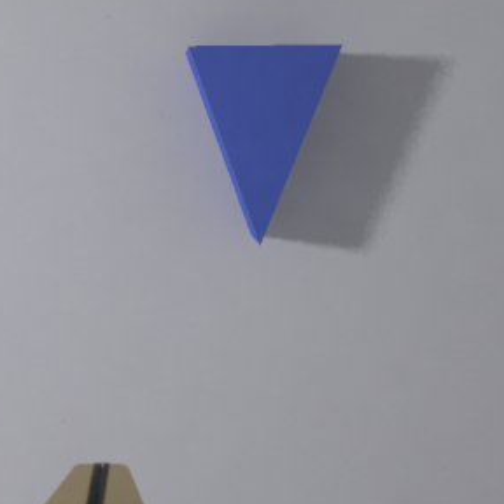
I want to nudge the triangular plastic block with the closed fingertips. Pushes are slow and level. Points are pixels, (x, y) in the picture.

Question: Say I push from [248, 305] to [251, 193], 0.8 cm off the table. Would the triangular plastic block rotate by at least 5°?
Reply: No
